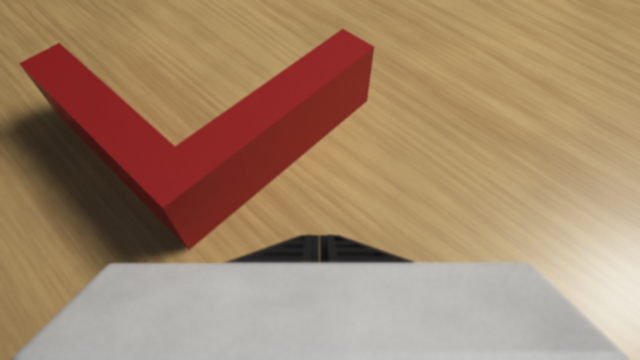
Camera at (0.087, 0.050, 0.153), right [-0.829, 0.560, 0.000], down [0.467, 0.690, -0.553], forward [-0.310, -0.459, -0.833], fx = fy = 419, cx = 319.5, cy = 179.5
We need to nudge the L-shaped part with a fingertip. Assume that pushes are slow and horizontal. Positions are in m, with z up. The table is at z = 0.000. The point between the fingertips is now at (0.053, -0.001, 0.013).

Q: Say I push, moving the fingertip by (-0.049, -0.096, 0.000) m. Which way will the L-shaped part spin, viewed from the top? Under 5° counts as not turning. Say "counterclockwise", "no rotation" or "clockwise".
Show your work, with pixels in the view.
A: The push goes from (319, 253) to (292, 54).
In the view, it goes mostly up.
The center of mass is at (200, 130). Projected to the push's height, it's at (202, 135).
The push's line passes right of the center of mass.
Pushing up, right of the center of mass, turns it counterclockwise.
Answer: counterclockwise

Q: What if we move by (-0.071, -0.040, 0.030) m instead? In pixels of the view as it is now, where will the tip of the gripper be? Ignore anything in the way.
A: (411, 50)

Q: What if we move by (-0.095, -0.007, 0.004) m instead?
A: (493, 122)
